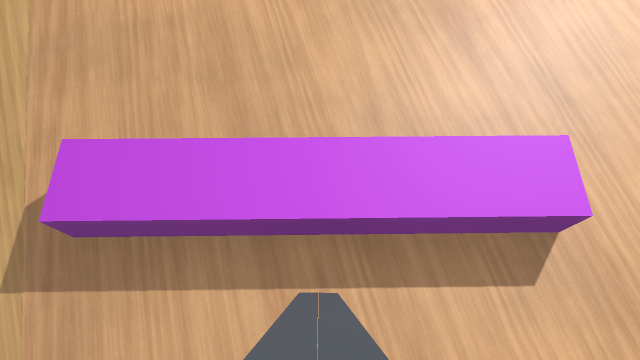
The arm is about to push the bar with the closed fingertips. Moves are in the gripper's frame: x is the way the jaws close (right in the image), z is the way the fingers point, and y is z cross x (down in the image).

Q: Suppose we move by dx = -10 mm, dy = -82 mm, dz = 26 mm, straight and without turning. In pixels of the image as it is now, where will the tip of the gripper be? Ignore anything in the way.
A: (297, 85)

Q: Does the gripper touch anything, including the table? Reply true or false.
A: true

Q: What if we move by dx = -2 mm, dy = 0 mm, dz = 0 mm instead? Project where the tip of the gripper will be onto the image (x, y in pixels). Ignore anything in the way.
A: (312, 304)
